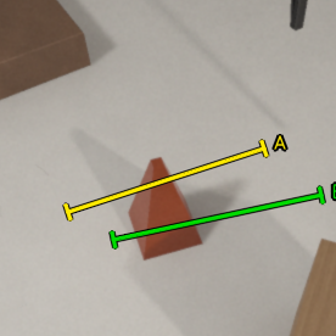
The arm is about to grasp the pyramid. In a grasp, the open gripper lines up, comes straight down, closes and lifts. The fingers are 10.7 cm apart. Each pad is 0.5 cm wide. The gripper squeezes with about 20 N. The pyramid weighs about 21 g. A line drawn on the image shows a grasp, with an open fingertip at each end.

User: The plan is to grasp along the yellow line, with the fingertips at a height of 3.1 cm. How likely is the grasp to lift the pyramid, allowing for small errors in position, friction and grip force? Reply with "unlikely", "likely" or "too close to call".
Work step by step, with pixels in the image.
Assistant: Open fingertips: (67, 212) and (264, 148)
Way in: clear.
The fingers overlap it by 1.9 cm from their tips.
Width at the pads: 1.6 cm
Once gripped, the pads press on it about 15° from head-on.
Weight: about 21 g
Center of mass: (163, 210), 0.6 cm horizontally from the middle of where it's gripped
The pads can hold that.
Answer: likely
